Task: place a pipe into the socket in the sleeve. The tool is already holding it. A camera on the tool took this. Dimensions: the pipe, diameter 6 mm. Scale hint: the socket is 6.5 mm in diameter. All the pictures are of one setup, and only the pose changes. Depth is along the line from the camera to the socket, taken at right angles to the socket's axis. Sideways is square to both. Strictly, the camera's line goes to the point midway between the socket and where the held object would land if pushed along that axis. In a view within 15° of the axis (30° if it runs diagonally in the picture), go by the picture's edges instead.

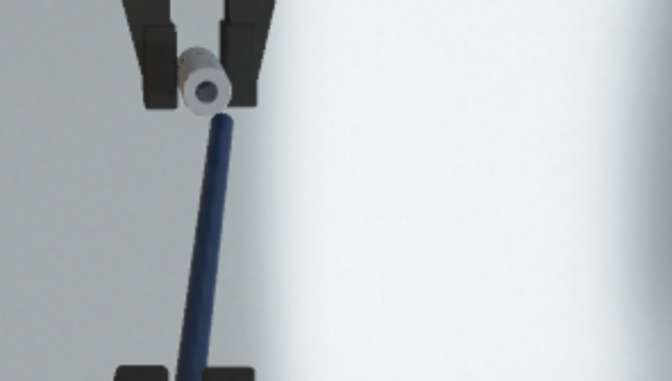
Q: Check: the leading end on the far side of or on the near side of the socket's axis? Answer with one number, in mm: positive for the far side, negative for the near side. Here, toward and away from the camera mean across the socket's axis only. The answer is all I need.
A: -1.1
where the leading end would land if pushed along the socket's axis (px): (206, 87)

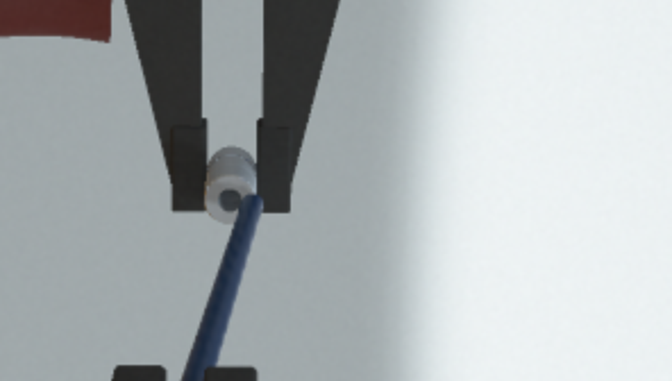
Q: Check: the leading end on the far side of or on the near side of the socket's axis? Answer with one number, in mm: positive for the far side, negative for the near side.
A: -0.2
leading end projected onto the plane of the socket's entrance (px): (252, 200)

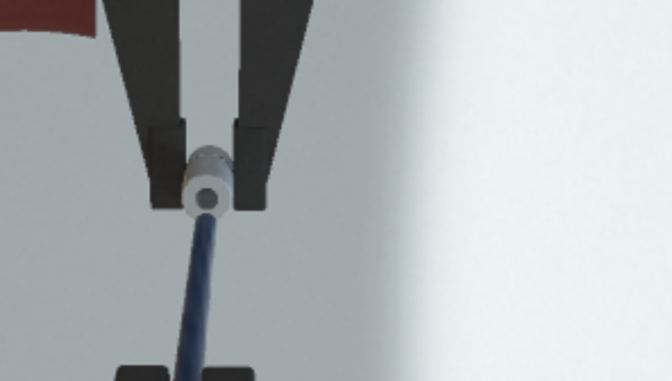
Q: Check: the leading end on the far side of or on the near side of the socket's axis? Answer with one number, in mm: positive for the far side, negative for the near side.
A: +3.4
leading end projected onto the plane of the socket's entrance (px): (207, 210)

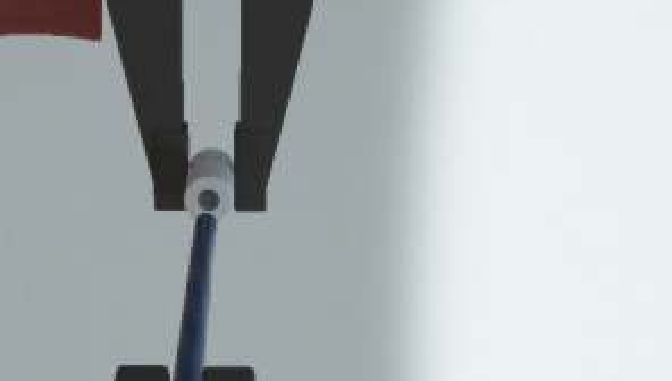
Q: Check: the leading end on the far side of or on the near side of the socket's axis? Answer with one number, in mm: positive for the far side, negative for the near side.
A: 0.0
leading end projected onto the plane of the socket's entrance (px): (208, 200)

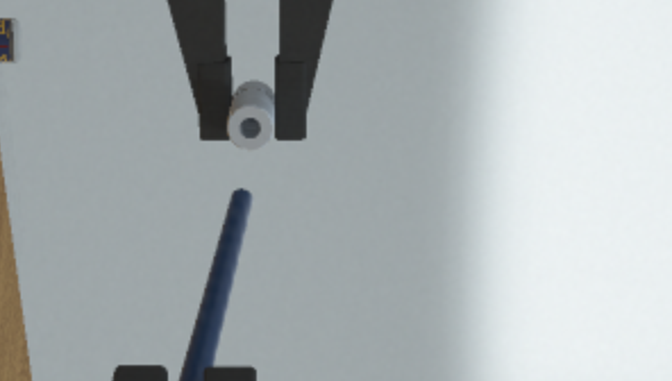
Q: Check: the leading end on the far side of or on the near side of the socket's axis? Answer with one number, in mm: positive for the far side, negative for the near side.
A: +4.7
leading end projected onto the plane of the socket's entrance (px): (249, 143)

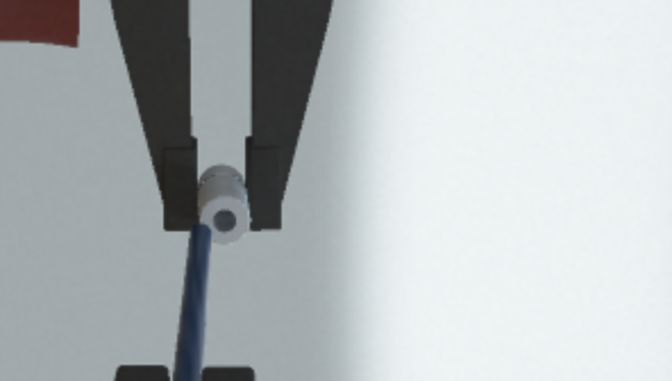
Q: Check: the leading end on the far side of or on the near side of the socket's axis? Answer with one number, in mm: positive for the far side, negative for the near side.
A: +2.2
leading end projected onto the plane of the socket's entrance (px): (200, 230)

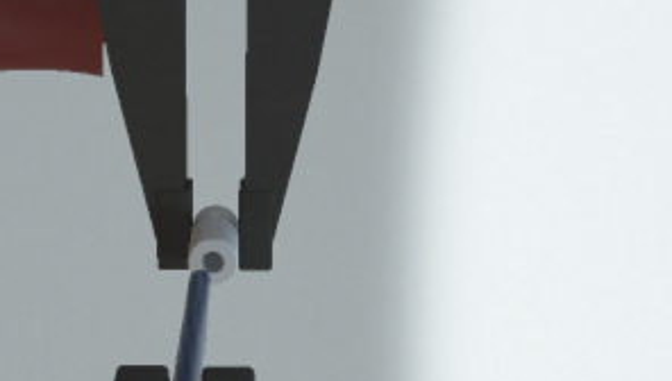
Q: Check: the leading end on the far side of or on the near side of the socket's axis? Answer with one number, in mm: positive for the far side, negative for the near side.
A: +2.6
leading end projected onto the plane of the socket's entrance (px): (201, 269)

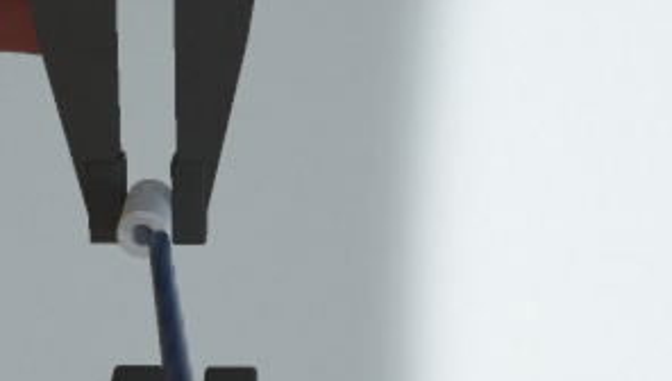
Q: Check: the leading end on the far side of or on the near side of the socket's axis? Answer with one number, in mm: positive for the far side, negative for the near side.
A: -1.8
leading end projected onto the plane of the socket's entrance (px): (160, 233)
